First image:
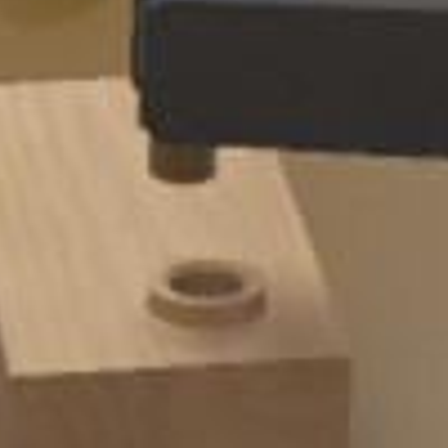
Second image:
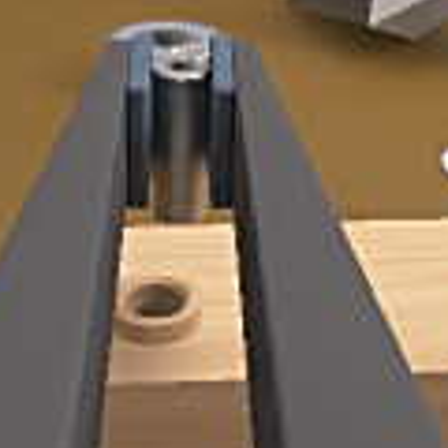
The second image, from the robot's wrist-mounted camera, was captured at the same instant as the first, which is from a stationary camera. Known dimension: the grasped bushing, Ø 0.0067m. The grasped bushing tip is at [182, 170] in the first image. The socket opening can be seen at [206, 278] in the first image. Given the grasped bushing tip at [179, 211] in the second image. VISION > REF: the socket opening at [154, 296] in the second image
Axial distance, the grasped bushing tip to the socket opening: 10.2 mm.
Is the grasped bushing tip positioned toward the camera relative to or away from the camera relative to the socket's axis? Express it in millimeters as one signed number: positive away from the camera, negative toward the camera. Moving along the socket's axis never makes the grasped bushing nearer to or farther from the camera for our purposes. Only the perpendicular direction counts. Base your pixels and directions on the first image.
3
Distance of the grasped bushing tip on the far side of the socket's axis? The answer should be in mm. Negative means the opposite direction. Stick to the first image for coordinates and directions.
3
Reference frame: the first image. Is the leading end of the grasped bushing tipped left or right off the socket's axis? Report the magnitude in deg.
left, 2°
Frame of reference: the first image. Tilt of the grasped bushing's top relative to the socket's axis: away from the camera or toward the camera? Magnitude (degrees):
0°
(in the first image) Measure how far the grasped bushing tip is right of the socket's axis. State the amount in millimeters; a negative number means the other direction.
-2
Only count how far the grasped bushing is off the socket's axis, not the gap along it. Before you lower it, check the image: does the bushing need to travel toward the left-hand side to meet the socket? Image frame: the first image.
No
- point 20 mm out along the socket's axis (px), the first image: [208, 86]
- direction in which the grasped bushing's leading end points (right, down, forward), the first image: [-0.03, 0.84, 0.54]
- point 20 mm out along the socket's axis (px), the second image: [155, 144]
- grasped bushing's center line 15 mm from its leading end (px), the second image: [180, 96]
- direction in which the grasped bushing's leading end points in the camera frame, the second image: [-0.02, 0.95, 0.30]
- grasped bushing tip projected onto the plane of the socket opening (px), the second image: [178, 285]
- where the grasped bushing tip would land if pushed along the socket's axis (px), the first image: [181, 267]
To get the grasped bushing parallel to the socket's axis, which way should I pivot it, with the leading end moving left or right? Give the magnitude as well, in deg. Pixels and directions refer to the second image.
0°
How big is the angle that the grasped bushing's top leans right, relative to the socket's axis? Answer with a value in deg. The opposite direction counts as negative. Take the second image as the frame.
0
